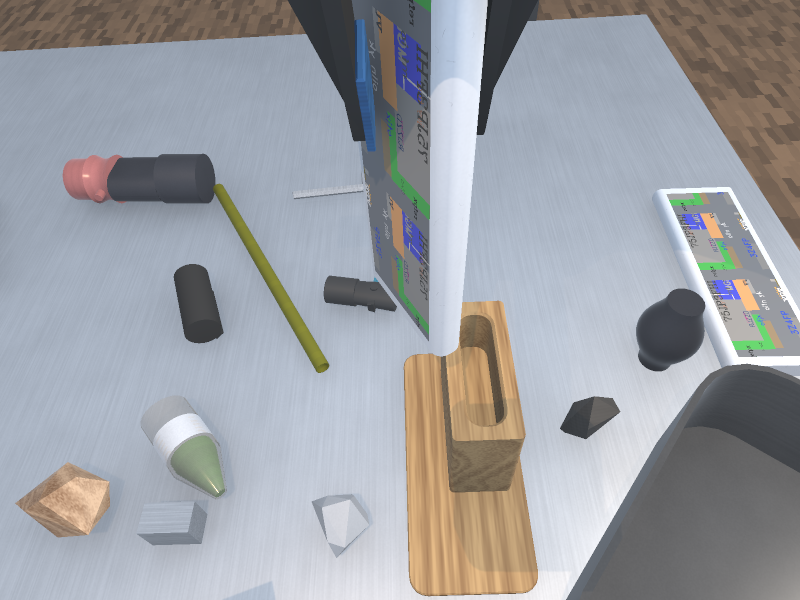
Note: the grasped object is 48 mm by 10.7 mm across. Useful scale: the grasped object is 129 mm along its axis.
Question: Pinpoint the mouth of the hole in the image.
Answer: (480, 364)
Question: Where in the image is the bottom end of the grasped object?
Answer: (413, 306)
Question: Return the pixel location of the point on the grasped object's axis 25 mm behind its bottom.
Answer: (412, 260)
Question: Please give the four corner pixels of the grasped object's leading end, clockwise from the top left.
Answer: (369, 270), (393, 258), (463, 346), (437, 361)
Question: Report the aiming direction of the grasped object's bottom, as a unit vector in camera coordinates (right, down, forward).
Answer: [0.04, 0.61, 0.79]
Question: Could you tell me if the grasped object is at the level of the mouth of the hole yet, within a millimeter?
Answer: no
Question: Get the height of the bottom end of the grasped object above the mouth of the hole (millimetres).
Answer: 30.4
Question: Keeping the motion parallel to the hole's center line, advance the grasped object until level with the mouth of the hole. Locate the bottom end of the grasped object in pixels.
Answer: (416, 352)
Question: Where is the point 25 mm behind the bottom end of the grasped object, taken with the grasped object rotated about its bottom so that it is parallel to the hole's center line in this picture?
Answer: (411, 259)
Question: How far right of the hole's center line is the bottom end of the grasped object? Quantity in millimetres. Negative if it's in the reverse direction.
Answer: -25.9
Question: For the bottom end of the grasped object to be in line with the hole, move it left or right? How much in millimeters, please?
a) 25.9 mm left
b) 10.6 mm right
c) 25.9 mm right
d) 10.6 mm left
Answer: c
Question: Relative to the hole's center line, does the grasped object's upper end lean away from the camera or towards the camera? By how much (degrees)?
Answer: 1 degree towards
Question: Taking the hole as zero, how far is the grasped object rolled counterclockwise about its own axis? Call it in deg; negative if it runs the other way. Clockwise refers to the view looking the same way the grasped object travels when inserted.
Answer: 30
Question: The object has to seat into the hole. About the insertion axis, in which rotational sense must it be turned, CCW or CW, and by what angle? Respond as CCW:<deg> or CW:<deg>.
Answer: CW:30
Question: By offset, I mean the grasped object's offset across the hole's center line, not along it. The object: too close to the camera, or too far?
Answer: Too far
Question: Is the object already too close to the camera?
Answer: No
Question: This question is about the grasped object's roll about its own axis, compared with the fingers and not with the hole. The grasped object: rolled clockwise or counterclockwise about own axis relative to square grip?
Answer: counterclockwise
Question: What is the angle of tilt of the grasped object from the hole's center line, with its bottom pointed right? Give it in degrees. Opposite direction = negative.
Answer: -1
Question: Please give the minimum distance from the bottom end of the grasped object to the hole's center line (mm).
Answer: 26.3
